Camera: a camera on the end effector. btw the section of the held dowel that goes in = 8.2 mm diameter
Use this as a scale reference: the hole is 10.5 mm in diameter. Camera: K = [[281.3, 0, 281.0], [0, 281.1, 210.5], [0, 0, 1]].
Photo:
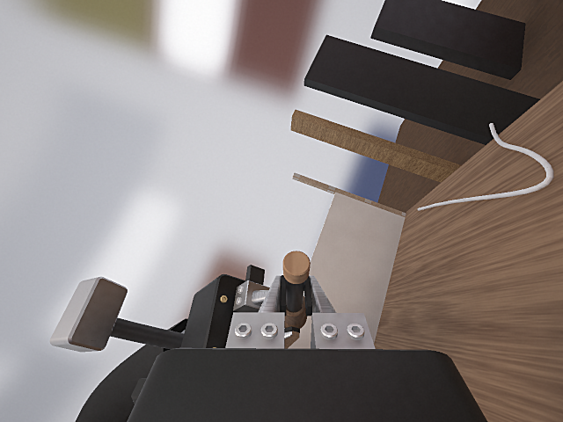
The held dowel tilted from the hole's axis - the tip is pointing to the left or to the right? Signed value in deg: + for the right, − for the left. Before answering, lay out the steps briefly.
Tip at (294, 304)
30 mm back along its center line: (295, 281)
If it were straight, that would be at (295, 280)
The difference has a component of 0.0 px to the right
At about 2.29 px/mm, that's 0.0 / 2.29 = 0.0 mm
Its rear end leans asin(0.0 / 30) = 0° that way
Answer: 0
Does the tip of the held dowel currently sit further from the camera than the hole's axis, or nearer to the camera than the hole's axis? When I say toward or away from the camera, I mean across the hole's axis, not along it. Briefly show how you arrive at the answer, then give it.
Tip at (294, 304), hole at (293, 302)
Gap along the axis ≈ 1.7 mm
Pushed straight in, it lands at (294, 305)
Its miss has a component of 2.5 px nearer to the camera
Scale that way ≈ 1.88 px/mm
Offset = 2.5 / 1.88 = 1.3 mm
Answer: nearer
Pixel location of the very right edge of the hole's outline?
(303, 303)
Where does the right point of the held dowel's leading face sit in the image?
(301, 304)
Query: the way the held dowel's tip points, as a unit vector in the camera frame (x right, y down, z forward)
[0.02, 0.60, 0.80]
